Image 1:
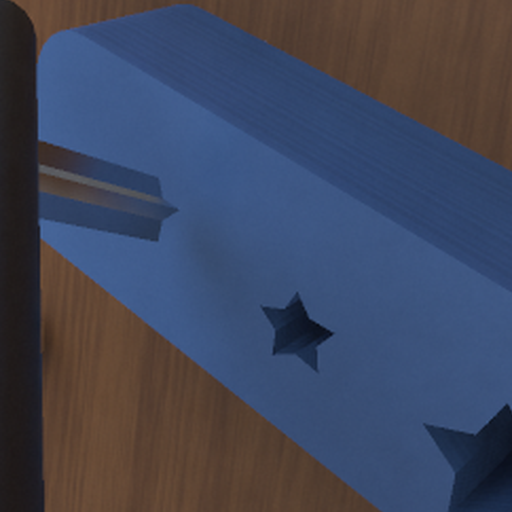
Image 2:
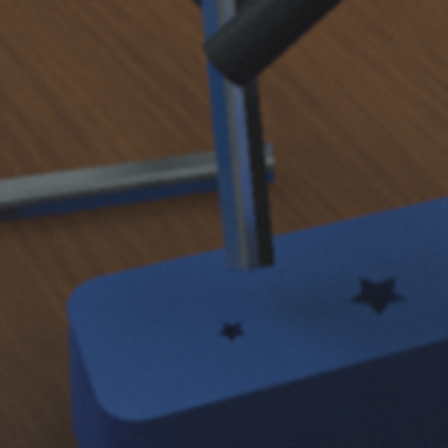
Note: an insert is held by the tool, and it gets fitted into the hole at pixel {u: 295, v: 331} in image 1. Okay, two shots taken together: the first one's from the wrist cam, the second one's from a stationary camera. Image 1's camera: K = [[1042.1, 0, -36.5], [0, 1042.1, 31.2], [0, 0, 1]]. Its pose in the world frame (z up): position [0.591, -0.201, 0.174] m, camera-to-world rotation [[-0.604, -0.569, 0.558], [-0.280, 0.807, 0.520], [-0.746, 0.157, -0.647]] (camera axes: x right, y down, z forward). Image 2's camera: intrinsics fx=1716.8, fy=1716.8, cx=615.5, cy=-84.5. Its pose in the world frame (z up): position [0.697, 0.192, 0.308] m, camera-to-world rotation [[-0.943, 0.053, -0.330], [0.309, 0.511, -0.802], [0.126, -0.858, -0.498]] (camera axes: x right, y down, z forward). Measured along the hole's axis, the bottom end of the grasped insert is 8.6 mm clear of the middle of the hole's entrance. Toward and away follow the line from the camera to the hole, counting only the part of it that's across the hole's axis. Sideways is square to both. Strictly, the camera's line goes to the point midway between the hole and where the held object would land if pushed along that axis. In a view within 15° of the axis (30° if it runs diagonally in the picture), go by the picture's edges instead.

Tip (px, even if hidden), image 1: [150, 209]
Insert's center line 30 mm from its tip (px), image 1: [59, 187]
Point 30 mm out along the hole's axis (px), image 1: [180, 405]
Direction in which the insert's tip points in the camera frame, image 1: [0.57, 0.24, 0.78]
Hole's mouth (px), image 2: [378, 294]
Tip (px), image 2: [251, 266]
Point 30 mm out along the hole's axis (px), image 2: [385, 190]
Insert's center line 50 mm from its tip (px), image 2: [230, 42]
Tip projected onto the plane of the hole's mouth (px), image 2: [251, 295]
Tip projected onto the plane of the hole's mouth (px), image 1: [181, 196]
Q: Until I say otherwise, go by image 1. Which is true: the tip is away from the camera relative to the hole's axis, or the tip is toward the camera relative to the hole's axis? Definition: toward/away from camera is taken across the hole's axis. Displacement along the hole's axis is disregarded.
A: Away
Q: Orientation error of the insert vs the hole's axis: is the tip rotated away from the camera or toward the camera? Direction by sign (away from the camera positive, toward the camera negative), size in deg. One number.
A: 23
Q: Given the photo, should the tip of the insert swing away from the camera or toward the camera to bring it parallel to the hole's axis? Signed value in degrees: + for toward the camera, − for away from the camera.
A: 23
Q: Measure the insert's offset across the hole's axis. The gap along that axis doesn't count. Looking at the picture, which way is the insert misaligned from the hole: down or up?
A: Up
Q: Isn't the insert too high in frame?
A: Yes
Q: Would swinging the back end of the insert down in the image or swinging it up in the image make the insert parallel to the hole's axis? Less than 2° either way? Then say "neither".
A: Down
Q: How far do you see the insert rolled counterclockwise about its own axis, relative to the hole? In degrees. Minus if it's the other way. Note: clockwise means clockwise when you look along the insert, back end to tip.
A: -4
